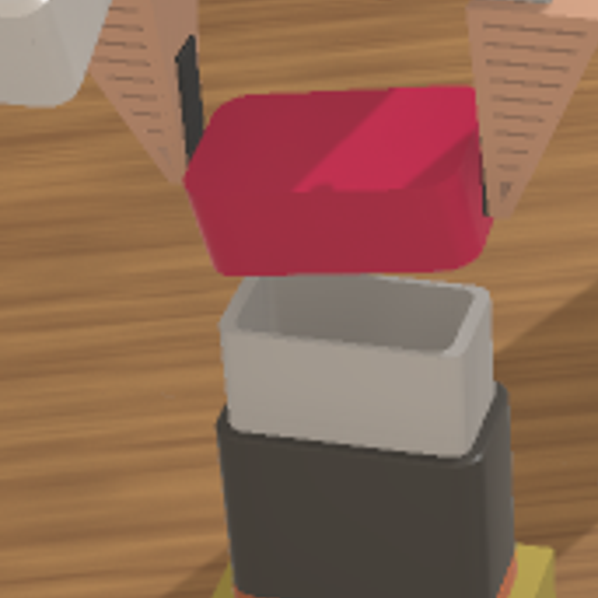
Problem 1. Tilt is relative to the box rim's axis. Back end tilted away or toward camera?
toward
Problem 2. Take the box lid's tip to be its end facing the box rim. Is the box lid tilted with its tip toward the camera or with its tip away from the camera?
It's tilted 4° with its tip away from the camera.
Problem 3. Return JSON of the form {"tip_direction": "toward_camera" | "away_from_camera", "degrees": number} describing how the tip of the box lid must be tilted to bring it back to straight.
{"tip_direction": "toward_camera", "degrees": 4}
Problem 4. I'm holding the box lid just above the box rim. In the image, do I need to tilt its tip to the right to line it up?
No
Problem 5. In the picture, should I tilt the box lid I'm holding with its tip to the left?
Yes
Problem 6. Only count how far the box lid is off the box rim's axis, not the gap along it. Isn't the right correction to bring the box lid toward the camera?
Yes
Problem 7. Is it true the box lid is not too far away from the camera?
No
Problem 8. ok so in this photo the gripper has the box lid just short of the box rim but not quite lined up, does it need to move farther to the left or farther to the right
farther to the left
